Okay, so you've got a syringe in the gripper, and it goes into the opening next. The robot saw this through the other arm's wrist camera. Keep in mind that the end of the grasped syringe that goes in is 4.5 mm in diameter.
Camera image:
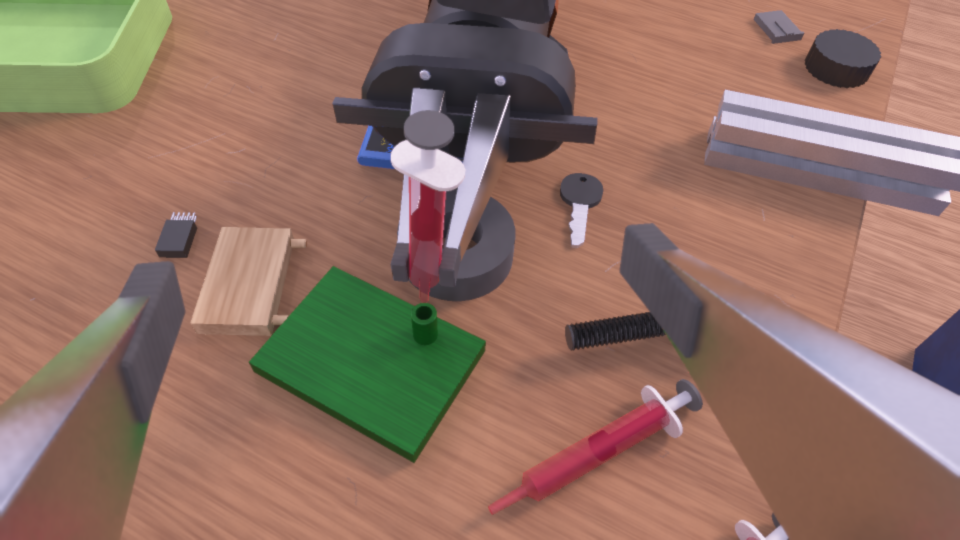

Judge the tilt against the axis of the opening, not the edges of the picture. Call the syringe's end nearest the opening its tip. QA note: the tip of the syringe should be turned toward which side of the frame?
Right

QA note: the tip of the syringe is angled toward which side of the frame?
Left

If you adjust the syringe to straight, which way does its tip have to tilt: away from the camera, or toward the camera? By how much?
Toward the camera, 4.6 degrees

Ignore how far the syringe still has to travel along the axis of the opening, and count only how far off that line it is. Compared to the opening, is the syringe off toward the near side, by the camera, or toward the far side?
Toward the far side, 2.2 mm.
